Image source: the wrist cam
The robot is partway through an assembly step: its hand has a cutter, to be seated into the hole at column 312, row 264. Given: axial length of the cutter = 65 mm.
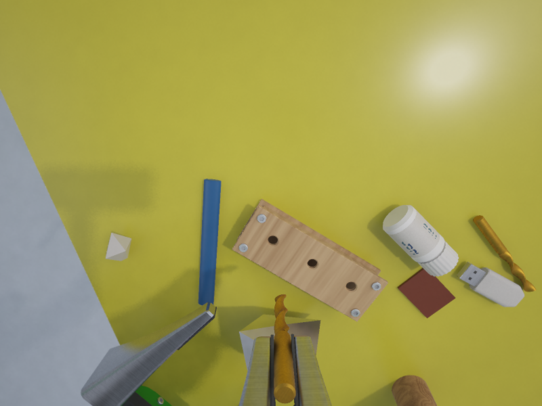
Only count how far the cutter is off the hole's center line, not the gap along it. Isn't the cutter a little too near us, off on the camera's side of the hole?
Yes

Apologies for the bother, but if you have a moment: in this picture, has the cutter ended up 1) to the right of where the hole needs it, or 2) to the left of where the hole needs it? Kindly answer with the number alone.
2

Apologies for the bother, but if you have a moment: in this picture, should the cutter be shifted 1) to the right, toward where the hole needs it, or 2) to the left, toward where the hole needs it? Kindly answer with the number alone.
1

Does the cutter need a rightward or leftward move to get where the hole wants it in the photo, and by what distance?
Rightward, 18 mm

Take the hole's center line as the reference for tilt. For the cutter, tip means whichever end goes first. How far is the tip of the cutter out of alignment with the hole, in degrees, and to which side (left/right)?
3 degrees, left

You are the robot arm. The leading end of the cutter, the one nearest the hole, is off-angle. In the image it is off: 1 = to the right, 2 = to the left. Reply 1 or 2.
2

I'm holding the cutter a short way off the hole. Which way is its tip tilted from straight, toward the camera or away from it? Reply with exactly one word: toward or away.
away

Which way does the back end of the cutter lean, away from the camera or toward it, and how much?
Toward the camera, 8 degrees.

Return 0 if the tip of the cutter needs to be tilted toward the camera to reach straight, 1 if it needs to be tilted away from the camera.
0
